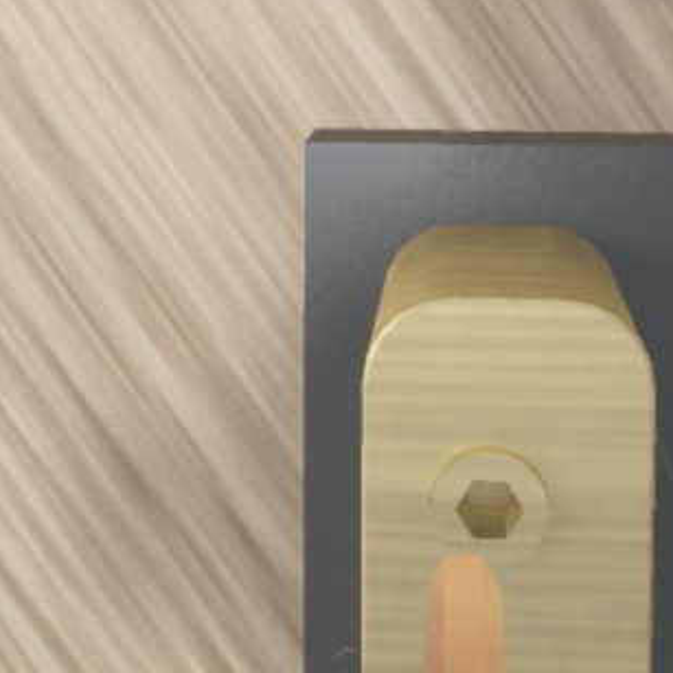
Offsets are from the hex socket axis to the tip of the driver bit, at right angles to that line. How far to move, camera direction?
1 mm toward the camera.

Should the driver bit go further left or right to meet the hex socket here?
right
